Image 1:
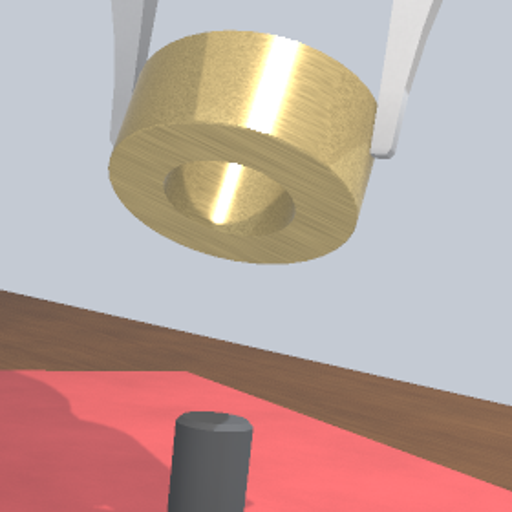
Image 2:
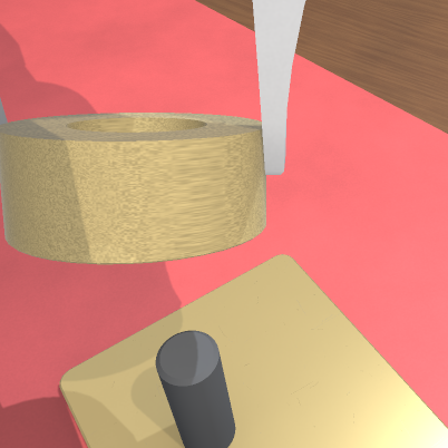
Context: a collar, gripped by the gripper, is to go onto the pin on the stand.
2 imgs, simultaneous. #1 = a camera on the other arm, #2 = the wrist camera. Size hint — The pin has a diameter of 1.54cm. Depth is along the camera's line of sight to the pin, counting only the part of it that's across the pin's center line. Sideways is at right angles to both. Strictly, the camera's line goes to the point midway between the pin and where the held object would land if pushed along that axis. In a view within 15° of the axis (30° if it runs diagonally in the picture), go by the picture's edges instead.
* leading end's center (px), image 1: (228, 199)
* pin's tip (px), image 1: (214, 417)
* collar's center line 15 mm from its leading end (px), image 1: (248, 136)
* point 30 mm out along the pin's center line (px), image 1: (230, 268)
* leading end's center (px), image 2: (142, 225)
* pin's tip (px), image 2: (186, 354)
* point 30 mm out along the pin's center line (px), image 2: (164, 278)
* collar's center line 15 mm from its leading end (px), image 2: (139, 151)
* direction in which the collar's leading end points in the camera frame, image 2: [-0.02, 0.98, 0.20]
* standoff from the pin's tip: 43.0 mm
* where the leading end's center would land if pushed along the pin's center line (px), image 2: (177, 343)
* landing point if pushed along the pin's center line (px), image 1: (206, 413)
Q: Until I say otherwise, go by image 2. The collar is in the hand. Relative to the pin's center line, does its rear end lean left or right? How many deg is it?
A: 13 degrees right
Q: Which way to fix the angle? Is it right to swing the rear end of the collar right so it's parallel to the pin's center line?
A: no
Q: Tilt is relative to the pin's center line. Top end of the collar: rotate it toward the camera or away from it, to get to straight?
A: Toward
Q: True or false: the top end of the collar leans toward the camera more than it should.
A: False
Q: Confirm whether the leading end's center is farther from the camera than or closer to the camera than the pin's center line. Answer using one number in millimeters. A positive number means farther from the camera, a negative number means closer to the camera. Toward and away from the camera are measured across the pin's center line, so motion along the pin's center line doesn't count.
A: 4.1
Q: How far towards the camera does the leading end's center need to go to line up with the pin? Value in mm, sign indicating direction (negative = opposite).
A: 4.1
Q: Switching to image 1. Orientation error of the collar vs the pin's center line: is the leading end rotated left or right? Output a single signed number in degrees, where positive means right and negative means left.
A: -10
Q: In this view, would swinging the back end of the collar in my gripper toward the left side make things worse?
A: No
